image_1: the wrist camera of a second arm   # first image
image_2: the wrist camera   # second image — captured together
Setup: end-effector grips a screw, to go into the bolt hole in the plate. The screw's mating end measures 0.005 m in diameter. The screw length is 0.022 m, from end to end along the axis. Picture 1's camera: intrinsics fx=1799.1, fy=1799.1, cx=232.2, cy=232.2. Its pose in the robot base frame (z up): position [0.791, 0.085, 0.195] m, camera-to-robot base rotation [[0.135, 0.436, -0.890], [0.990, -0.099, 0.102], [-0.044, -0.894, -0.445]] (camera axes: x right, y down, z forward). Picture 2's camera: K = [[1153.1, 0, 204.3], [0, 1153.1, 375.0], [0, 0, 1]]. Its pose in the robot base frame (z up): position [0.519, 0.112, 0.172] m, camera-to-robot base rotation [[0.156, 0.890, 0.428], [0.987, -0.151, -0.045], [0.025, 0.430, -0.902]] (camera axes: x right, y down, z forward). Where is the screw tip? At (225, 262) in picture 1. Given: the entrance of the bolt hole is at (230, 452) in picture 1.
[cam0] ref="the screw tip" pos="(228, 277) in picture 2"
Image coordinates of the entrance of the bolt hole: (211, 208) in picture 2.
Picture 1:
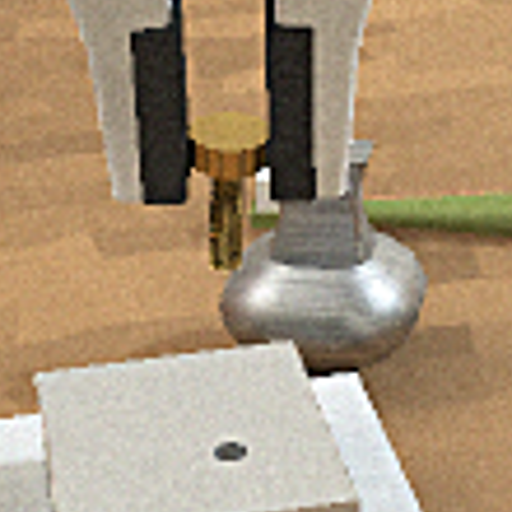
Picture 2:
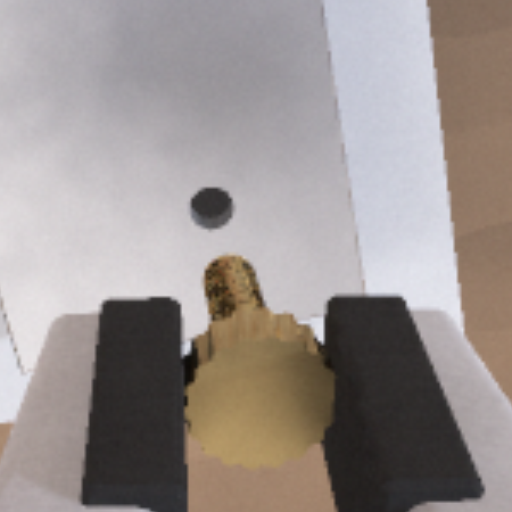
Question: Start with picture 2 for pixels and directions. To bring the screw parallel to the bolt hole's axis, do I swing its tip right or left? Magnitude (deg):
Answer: right, 3.4°

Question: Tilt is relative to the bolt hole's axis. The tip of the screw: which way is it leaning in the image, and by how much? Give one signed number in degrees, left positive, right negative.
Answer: 3.4°

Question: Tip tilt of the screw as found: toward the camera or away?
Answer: As found, the tip is tilted 5.7° toward the camera.

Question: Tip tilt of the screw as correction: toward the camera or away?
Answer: As correction, the tip should be tilted 5.7° away from the camera.

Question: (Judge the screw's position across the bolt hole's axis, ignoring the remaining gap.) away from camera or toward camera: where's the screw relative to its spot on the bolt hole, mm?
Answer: toward camera, 3.0 mm

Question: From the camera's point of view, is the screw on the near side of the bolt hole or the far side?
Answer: The near side.

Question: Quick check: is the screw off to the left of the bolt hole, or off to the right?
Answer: It's off to the right.

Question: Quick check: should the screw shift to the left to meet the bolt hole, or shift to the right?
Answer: It should shift to the left.

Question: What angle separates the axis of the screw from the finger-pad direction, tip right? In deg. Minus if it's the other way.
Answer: -3.6
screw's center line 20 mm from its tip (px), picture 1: (228, 143)
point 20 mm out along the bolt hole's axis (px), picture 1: (224, 338)
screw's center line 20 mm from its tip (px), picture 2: (257, 390)
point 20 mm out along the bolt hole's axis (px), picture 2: (217, 267)
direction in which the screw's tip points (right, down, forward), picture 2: [-0.10, -0.51, 0.86]
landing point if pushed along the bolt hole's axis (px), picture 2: (217, 183)
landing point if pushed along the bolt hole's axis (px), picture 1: (234, 441)
